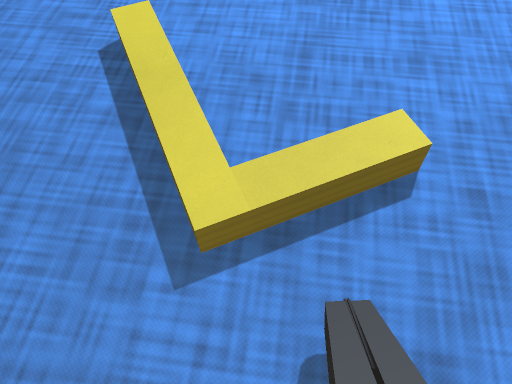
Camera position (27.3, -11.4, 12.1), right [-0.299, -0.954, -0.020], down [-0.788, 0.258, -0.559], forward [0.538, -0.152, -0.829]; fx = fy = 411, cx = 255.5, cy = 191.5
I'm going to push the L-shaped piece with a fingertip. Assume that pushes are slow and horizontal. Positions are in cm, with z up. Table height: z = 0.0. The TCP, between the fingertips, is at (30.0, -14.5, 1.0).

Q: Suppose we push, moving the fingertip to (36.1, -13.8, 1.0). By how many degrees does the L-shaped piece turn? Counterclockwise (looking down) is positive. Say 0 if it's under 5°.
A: 0

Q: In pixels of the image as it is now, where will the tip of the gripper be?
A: (252, 152)
